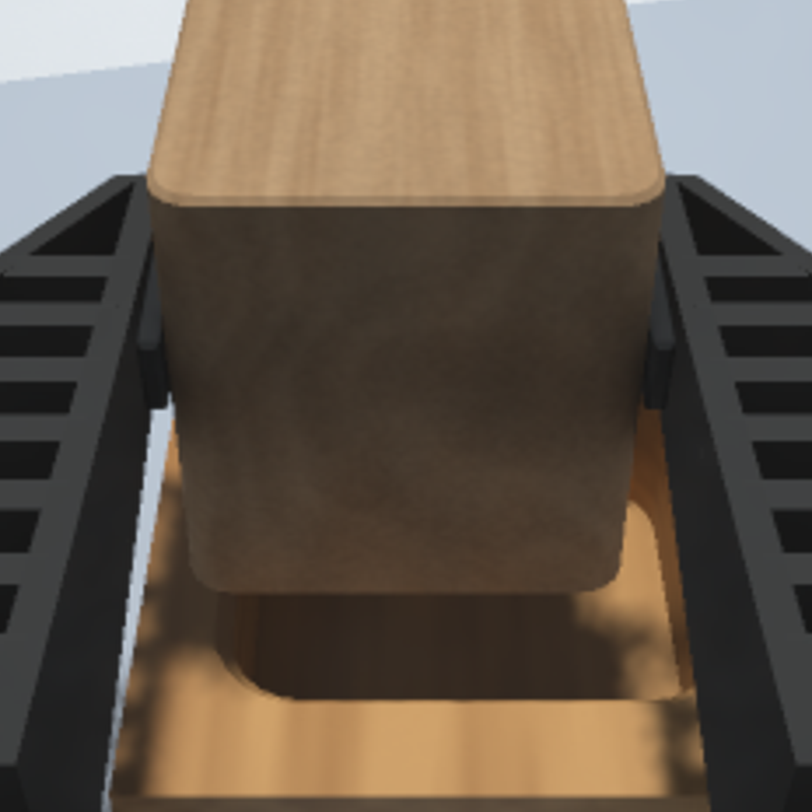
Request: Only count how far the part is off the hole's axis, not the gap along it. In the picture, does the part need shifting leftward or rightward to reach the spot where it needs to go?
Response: It needs shifting rightward.
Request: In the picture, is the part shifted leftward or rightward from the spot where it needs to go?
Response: It's shifted leftward.
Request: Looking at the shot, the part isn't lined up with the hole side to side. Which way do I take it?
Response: Right
